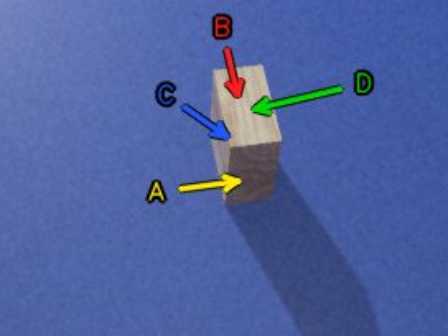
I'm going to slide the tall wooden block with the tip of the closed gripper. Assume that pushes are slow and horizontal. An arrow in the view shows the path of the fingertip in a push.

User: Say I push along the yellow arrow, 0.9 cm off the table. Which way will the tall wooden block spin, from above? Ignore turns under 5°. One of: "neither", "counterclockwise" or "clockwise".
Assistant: counterclockwise
